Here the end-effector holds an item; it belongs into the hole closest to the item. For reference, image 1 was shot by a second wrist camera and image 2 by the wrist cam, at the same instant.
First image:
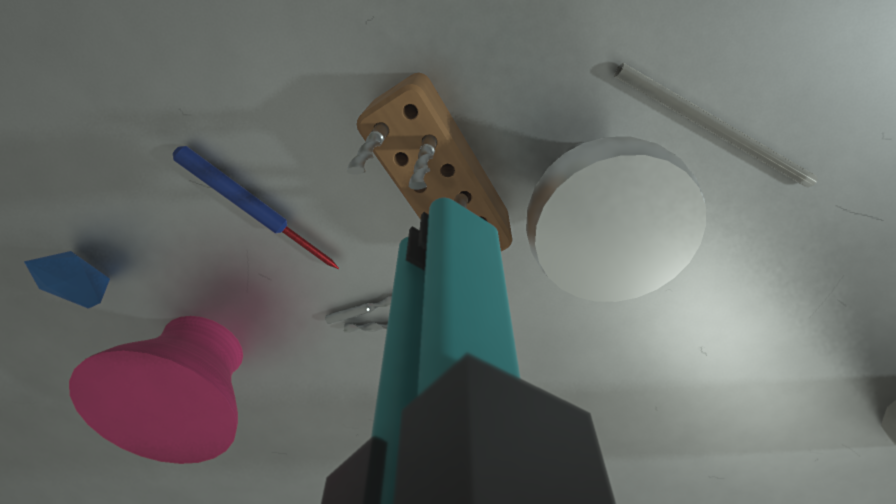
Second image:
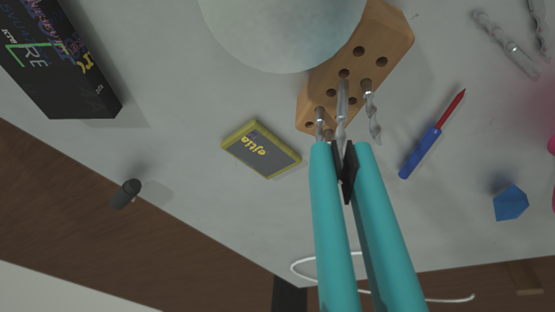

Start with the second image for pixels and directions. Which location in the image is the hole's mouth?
[344, 73]
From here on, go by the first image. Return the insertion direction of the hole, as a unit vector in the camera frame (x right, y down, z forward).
[0.05, -0.50, 0.86]
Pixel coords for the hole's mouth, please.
[464, 197]
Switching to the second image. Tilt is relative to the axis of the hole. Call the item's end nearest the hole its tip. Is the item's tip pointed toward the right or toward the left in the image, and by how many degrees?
Toward the right, 6.8°
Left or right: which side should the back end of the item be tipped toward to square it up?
Right
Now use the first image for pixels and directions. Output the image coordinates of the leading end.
[461, 199]
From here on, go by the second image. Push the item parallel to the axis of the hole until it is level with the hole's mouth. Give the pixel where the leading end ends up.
[343, 76]
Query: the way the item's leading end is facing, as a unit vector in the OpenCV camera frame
[0.17, -0.82, 0.55]
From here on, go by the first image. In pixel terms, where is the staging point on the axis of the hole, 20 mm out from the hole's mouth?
[463, 218]
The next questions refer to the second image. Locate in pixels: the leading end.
[343, 81]
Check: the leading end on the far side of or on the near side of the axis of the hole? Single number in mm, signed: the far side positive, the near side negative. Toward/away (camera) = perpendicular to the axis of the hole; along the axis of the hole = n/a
2
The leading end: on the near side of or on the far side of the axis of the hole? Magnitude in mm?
2 mm to the far side
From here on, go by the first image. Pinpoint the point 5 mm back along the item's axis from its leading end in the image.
[460, 203]
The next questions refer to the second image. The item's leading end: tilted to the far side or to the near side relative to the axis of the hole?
Near side
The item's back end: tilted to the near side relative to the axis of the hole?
No
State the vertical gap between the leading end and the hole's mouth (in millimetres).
5
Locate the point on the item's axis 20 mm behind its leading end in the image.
[342, 109]
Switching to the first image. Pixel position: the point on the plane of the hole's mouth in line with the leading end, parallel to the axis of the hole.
[461, 195]
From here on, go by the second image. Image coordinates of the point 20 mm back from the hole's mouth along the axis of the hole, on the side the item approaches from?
[346, 96]
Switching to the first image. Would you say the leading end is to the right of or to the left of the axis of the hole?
Left
